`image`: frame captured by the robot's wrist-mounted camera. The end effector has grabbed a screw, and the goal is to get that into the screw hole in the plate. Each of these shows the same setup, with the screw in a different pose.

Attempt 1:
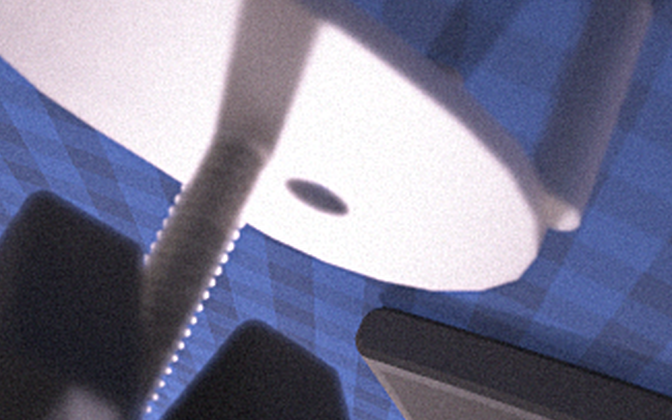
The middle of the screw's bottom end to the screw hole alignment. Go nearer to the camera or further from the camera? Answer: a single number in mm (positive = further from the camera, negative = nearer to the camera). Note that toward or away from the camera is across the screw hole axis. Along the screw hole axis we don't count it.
+3.0
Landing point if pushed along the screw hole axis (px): (243, 145)

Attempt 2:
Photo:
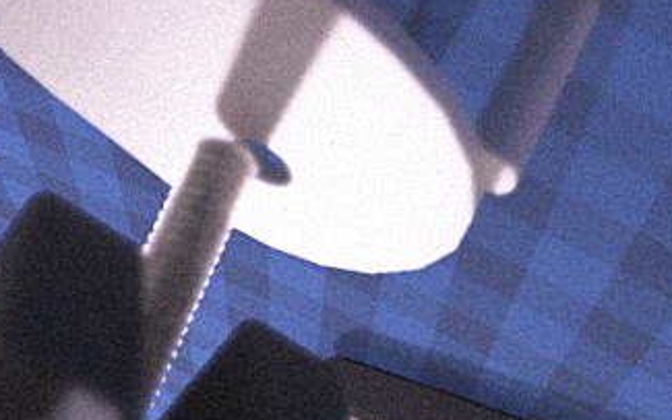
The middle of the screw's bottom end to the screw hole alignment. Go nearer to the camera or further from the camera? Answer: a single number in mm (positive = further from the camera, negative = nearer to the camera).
+0.8
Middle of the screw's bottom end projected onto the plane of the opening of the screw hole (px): (235, 141)

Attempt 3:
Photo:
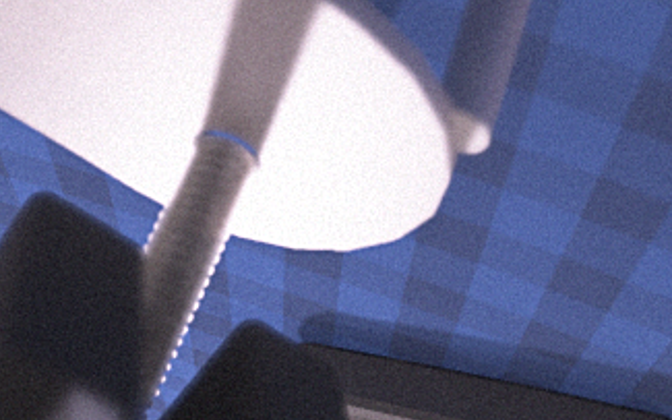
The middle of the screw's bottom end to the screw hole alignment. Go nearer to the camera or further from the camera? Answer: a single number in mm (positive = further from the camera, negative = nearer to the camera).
0.0
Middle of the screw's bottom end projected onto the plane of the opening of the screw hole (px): (226, 153)

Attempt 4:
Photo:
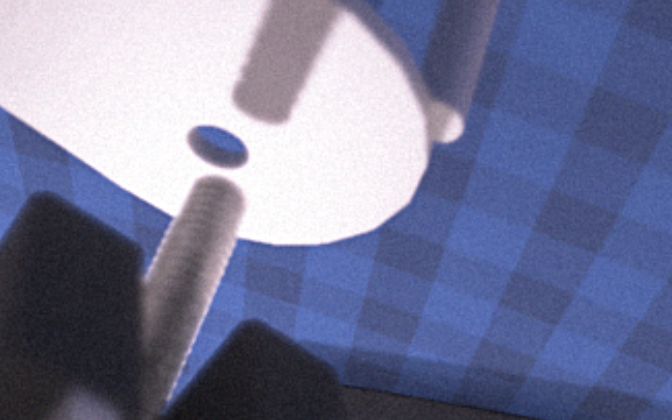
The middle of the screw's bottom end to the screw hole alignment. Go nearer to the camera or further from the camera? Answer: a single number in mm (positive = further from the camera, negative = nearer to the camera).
-0.5
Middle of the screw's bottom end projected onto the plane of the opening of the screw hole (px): (236, 159)

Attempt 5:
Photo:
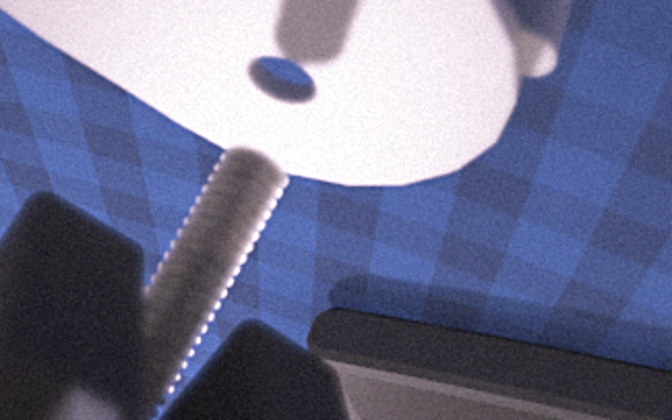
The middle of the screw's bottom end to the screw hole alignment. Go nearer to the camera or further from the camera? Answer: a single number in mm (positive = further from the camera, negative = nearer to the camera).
-4.5
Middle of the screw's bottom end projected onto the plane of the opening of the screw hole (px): (280, 111)

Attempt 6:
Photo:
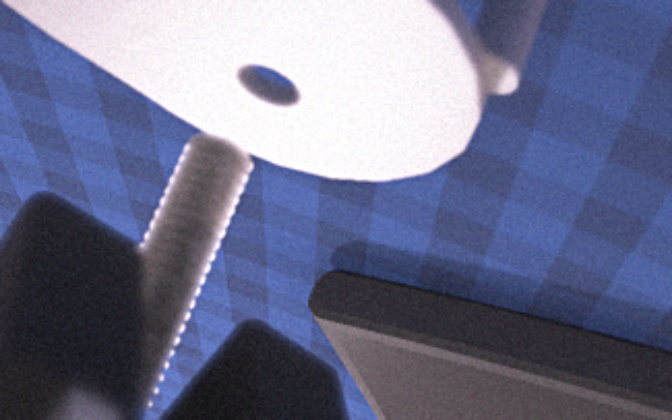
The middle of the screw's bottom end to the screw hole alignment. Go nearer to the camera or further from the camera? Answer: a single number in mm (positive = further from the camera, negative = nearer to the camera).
+1.4
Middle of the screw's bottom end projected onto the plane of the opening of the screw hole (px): (260, 73)

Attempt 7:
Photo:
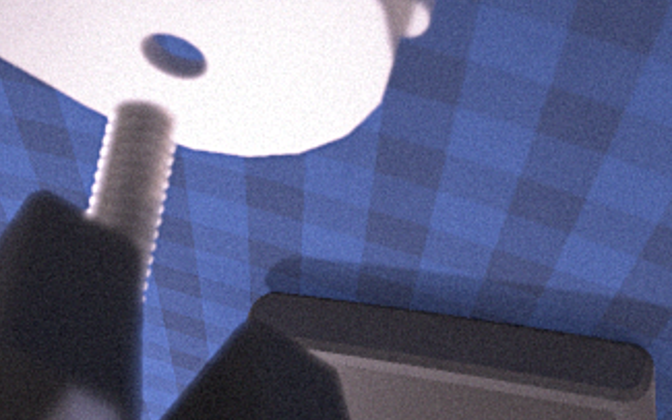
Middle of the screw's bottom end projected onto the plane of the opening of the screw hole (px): (172, 56)

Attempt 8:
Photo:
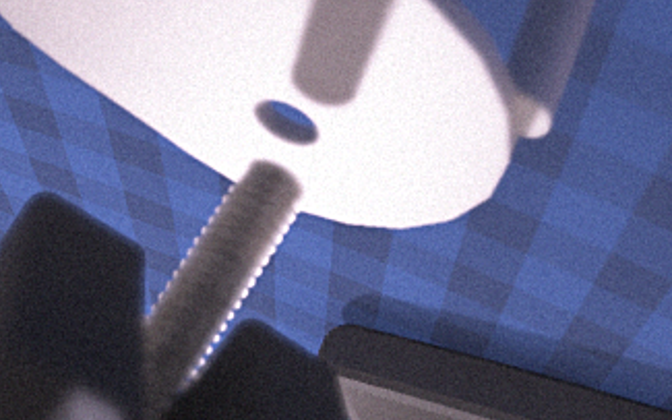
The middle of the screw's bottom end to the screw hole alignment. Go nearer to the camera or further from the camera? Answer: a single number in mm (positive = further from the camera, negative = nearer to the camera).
-0.9
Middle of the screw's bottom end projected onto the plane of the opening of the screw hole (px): (300, 136)
